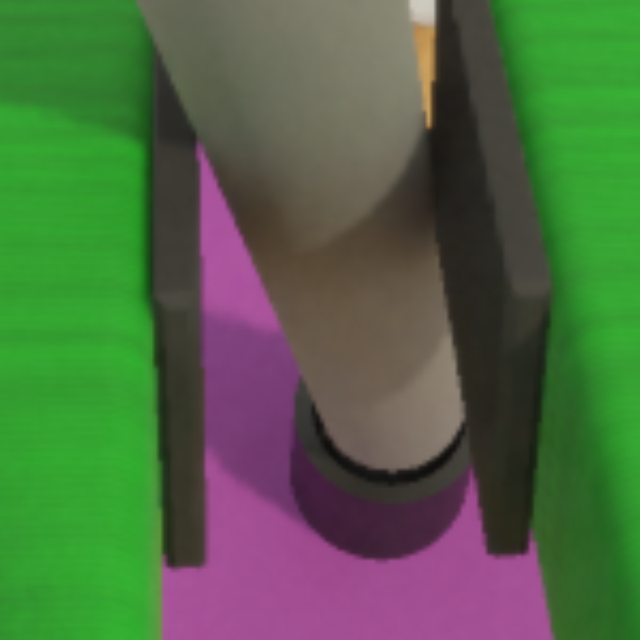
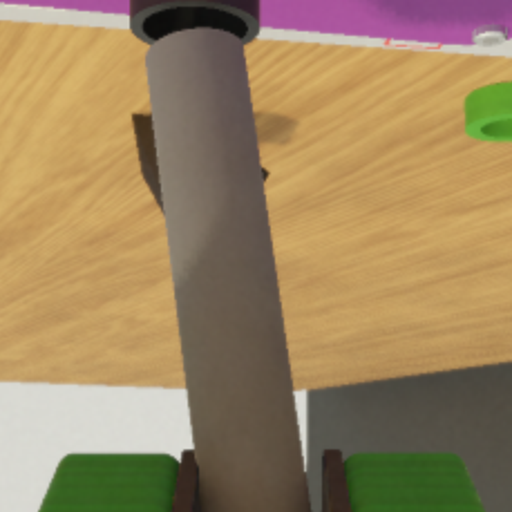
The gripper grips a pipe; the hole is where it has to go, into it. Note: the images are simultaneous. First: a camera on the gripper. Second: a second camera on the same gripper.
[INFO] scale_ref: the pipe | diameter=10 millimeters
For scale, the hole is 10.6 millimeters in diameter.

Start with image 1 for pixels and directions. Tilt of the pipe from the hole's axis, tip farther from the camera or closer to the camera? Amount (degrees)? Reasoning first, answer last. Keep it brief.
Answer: Tip at (392, 395)
50 mm back along its center line: (321, 149)
If it were straight, that would be at (458, 11)
The difference has a component of 150.8 px closer to the camera
At about 18.7 px/mm, that's 150.8 / 18.7 = 8.1 mm
Its back end leans asin(8.1 / 50) = 9° that way, so its tip points farther from the camera
=> farther, 9°
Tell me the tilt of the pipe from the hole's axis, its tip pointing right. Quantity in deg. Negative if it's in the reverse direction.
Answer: 6
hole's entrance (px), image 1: (389, 409)
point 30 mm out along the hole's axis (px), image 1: (422, 218)
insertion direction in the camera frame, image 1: [-0.02, 0.55, 0.84]
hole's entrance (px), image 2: (195, 28)
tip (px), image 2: (194, 55)
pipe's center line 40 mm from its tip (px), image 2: (247, 447)
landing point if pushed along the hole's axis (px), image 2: (194, 28)
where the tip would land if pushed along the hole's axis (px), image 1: (389, 410)
